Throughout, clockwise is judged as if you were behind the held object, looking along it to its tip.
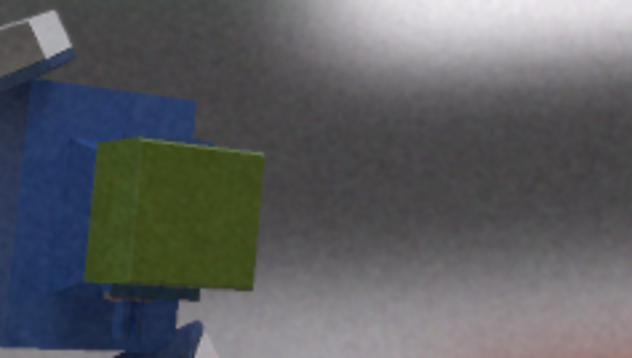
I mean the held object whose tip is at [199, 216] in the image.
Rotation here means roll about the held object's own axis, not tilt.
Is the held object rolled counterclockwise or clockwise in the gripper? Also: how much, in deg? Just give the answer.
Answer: 31° counterclockwise
